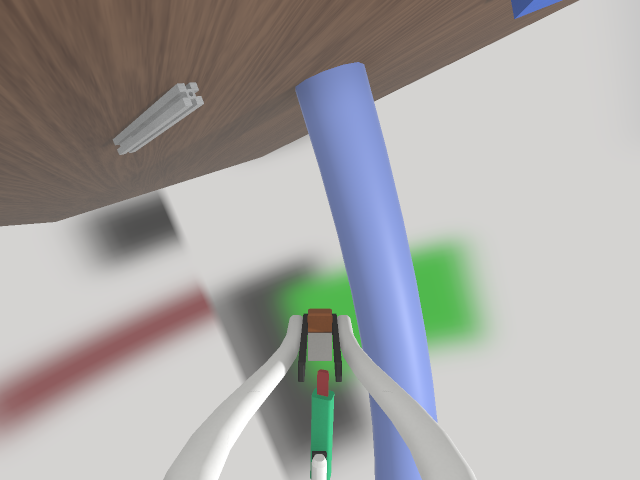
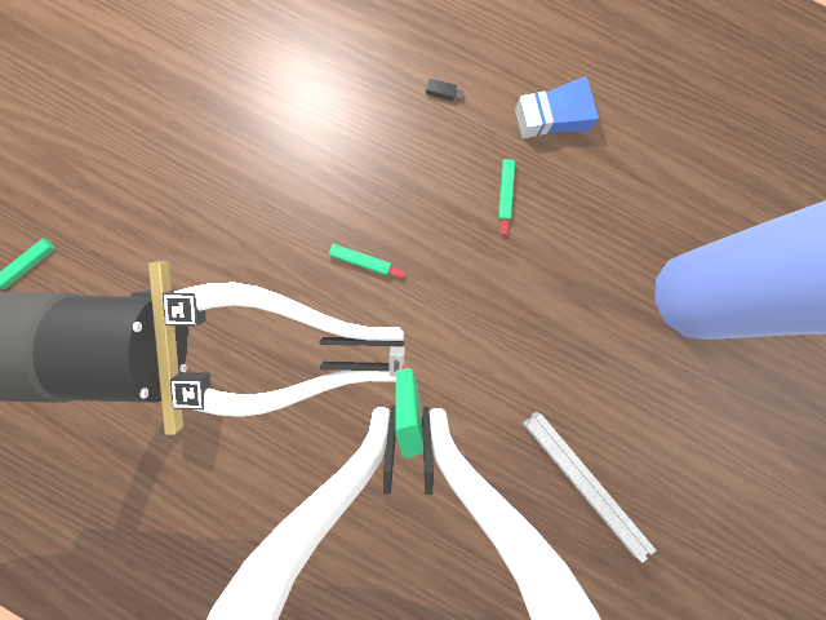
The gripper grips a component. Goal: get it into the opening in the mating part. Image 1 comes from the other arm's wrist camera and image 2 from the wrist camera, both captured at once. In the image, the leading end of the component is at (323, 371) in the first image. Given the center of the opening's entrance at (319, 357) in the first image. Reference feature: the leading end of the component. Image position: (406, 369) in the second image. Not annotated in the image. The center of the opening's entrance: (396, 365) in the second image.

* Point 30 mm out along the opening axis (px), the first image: (319, 410)
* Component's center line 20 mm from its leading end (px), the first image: (322, 404)
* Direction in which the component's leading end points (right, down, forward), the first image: [0.02, -0.97, -0.26]
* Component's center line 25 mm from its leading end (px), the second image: (407, 390)
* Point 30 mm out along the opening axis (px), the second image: (394, 388)
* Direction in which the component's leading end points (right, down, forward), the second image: [-0.03, -0.22, 0.97]
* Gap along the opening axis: 0.0108 m
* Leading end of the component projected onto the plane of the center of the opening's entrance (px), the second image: (406, 362)
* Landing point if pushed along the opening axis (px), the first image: (323, 351)
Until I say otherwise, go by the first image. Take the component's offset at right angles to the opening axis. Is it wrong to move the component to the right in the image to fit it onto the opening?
Yes
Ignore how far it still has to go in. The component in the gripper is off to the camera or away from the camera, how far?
Away from the camera, 4.9 mm.
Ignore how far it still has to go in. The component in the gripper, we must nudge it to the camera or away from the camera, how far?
To the camera, 4.9 mm.
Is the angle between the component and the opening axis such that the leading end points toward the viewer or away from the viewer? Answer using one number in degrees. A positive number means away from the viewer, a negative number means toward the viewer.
-2
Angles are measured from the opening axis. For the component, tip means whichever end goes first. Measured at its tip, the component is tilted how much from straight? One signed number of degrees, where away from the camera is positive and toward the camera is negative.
-2°
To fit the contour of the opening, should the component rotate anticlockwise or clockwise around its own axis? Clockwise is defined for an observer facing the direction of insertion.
Clockwise
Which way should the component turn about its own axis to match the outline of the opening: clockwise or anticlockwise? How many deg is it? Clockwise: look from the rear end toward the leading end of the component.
17° clockwise
